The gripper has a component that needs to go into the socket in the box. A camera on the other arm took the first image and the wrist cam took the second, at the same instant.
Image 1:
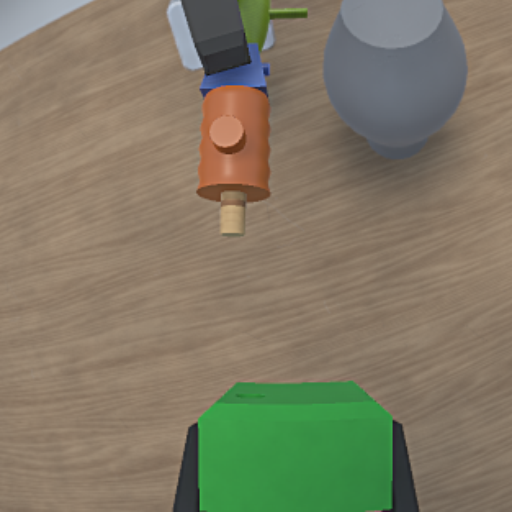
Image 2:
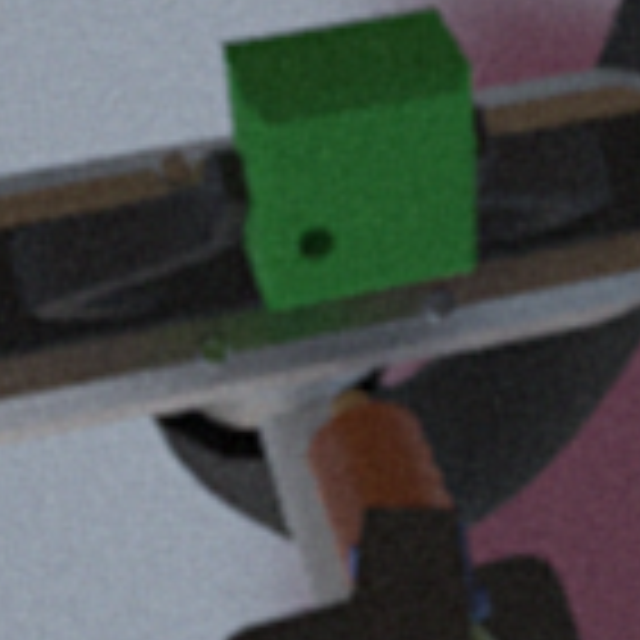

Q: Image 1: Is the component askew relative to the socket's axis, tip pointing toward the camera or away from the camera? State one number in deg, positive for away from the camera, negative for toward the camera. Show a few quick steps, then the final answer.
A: If it were straight, the component would be seen about 101° from end-on
It's seen about 100° from end-on
Its back end leans 101 - 100 = 1° toward the camera, so its tip points away from the camera
Answer: 1
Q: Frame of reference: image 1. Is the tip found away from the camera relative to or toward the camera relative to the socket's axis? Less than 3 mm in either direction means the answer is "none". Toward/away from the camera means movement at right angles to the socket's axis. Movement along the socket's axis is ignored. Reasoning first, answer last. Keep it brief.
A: Image 1: tip at x=232, y=234, socket at x=250, y=395
Image 2: tip at x=348, y=405, socket at x=317, y=244
Let g be the gap along the axis, d the offset away from image 1's camera, and s the offset to the right in image 1
s ≈ -3.0 mm
In image 1 it looks 24.3 mm out along the axis: 0.99 g + 0.15 d = 24.3
In image 2 it looks 16.4 mm out along the axis: 0.61 g - 0.79 d + 0.1 s = 16.4
Solving: g = 24.8 mm, d = -2.0 mm
Answer: none
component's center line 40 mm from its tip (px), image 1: x=240, y=19
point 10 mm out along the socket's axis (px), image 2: x=338, y=296
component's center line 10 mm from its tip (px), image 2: x=372, y=471
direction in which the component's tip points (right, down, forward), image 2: [-0.28, -0.62, 0.74]
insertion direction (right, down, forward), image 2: [-0.28, -0.60, 0.75]
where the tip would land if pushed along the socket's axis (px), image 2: x=295, y=265
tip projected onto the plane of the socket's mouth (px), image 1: x=230, y=397
